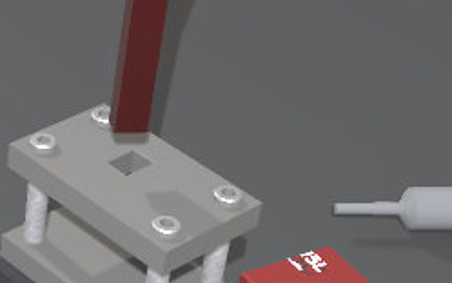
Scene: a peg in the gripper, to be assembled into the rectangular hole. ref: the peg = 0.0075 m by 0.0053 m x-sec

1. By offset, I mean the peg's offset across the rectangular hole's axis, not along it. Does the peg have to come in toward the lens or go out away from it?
out
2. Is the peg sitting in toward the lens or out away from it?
in
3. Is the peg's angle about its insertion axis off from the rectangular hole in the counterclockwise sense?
No.
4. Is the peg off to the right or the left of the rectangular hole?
It's off to the left.
